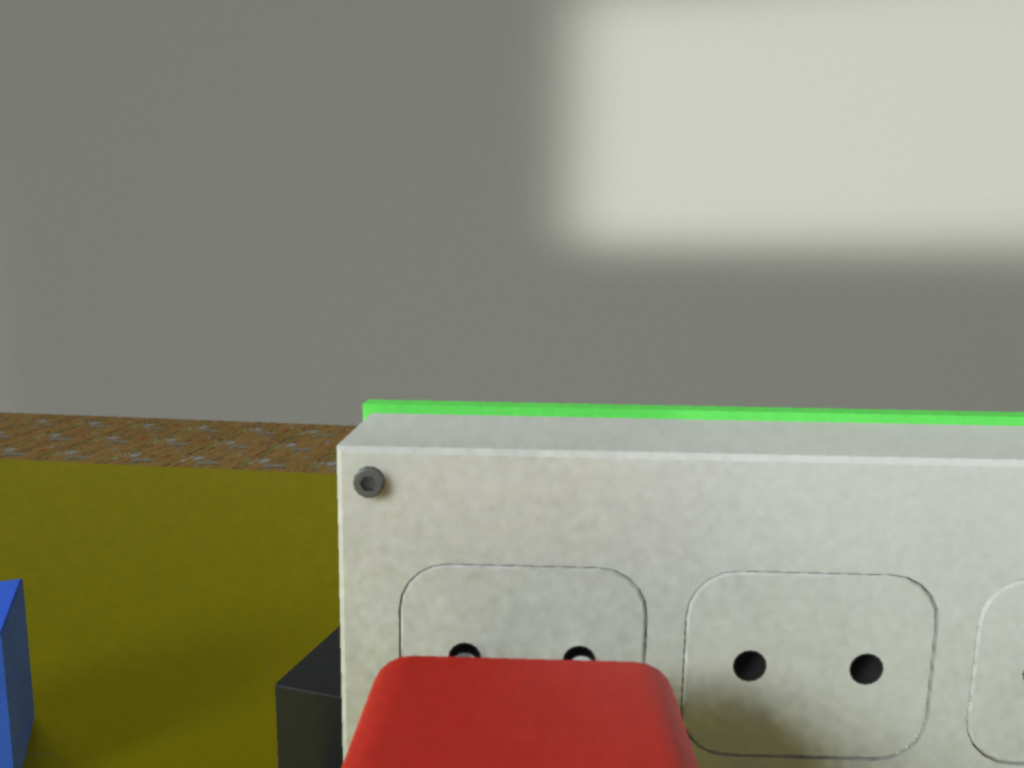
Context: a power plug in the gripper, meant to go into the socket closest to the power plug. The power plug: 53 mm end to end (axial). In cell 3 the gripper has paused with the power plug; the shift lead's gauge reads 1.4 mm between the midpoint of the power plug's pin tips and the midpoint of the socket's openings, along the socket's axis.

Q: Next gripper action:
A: It's lined up and straight, so guide it straight in.
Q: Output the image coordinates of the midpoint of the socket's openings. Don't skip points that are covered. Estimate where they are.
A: [521, 659]
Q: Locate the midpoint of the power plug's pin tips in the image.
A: [523, 665]
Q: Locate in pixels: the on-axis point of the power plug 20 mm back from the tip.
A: [521, 740]
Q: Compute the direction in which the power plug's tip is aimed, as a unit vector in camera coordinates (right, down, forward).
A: [0.03, -0.15, 0.99]
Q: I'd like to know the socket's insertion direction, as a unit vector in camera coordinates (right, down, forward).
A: [0.03, -0.15, 0.99]
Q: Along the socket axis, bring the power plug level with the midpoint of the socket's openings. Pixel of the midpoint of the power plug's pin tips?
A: [523, 661]
